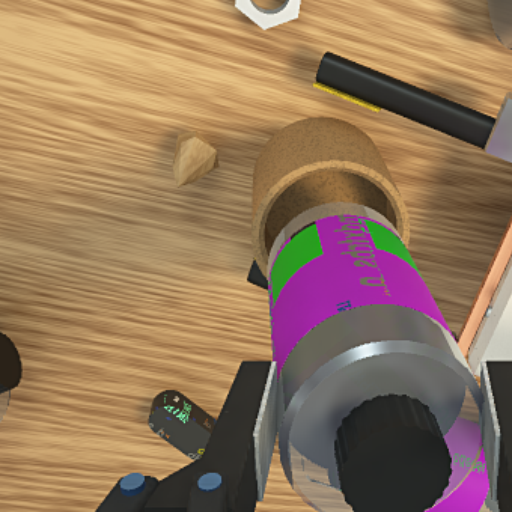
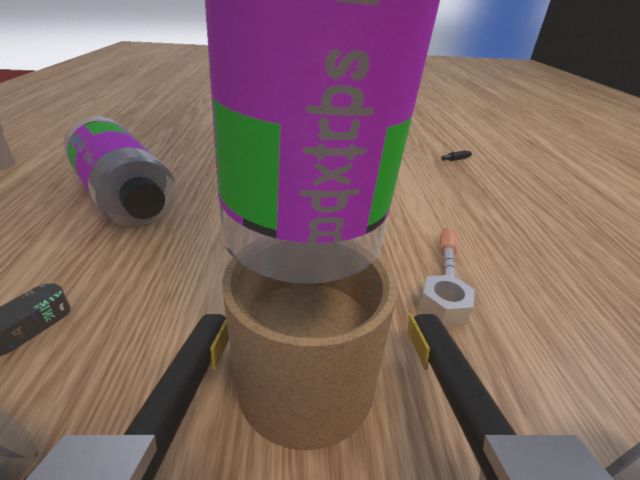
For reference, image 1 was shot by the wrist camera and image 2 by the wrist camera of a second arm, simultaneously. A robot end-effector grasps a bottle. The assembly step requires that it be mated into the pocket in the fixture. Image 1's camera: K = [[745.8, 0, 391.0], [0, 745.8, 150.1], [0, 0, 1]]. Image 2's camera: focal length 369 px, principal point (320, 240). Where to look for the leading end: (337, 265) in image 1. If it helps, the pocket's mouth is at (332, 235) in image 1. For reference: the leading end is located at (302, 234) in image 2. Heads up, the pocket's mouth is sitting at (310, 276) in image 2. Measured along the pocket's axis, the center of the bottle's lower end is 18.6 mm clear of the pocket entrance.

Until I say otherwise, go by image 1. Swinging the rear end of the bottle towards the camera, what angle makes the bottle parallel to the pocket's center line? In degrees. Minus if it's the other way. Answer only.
-2.4
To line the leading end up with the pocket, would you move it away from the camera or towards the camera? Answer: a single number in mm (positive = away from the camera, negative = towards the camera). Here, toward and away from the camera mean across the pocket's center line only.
-3.6
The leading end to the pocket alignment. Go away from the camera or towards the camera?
towards
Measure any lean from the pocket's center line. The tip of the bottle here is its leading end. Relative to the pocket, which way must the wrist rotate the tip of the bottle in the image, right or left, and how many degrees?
Right, 1.6 degrees
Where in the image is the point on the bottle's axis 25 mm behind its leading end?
(346, 296)
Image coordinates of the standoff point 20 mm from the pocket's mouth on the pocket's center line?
(337, 258)
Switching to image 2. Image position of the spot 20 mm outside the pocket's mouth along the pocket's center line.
(312, 229)
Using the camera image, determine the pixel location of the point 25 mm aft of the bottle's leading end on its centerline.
(308, 162)
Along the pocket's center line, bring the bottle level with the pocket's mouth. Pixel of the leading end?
(301, 278)
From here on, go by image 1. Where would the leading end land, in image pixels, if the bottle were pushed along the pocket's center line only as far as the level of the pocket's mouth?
(332, 244)
